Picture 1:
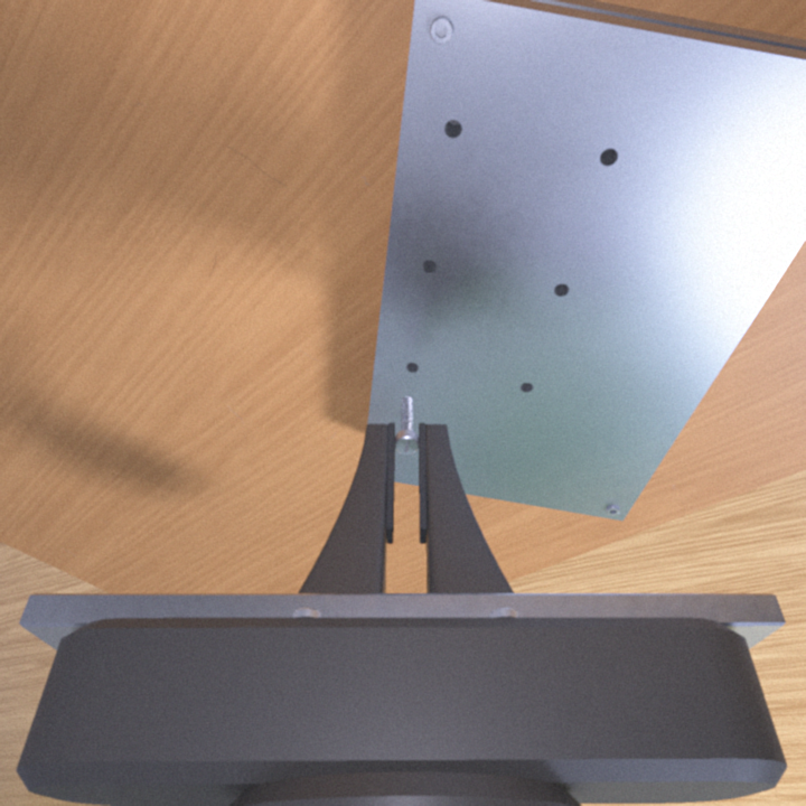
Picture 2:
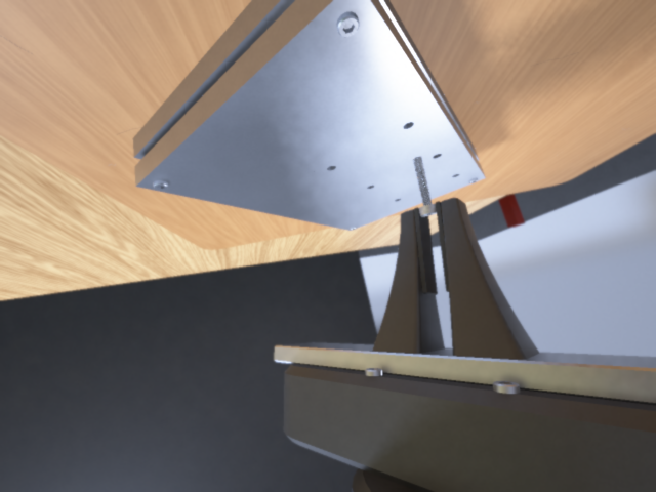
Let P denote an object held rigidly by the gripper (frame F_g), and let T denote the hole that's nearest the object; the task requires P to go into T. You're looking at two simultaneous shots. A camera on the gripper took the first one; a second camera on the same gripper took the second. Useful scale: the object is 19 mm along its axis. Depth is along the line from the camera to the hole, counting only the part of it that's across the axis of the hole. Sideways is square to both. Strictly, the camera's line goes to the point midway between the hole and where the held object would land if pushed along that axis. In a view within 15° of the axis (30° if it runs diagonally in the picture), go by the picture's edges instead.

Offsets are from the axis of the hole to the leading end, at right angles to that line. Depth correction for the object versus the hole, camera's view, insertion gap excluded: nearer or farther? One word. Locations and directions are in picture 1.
nearer
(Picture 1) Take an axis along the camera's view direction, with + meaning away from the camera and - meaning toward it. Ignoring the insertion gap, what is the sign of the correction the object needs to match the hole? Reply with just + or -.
-
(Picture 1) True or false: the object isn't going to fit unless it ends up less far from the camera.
True
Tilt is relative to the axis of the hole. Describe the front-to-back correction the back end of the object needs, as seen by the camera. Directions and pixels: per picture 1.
Leaning away from the camera
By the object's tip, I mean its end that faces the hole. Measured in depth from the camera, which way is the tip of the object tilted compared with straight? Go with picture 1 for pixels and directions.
Away from the camera
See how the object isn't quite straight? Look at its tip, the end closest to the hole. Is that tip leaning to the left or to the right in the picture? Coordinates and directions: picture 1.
Left
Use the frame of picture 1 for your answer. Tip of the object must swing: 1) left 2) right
2
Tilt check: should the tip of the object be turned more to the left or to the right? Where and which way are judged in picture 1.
right
